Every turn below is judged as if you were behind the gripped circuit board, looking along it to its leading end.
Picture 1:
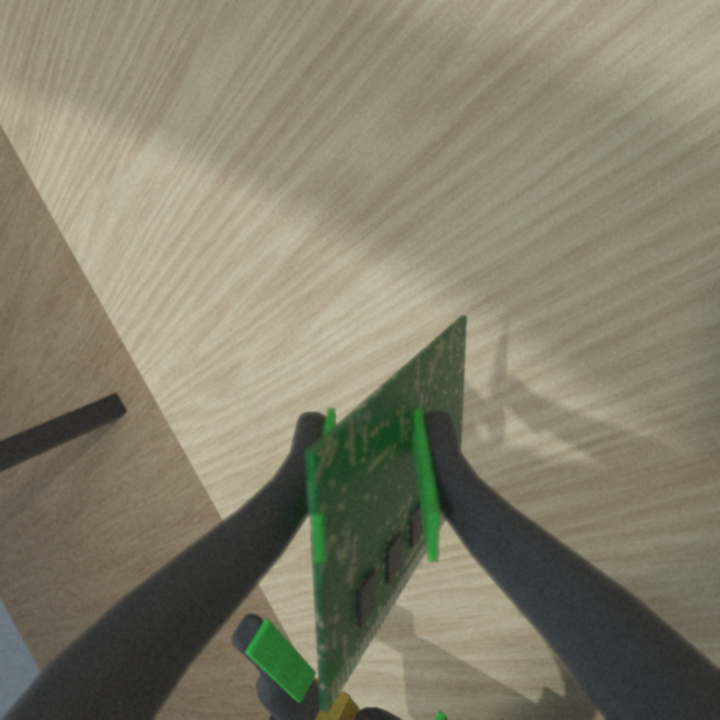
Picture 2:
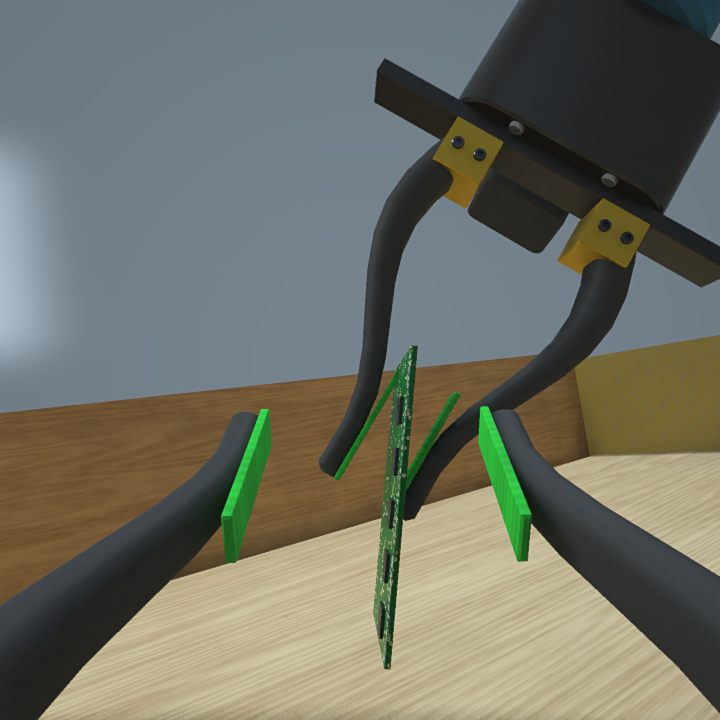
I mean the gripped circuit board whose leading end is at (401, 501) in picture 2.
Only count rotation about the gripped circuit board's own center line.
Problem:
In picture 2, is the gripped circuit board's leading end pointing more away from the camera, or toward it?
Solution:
toward
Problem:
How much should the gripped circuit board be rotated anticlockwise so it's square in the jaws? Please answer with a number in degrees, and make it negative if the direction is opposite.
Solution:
25
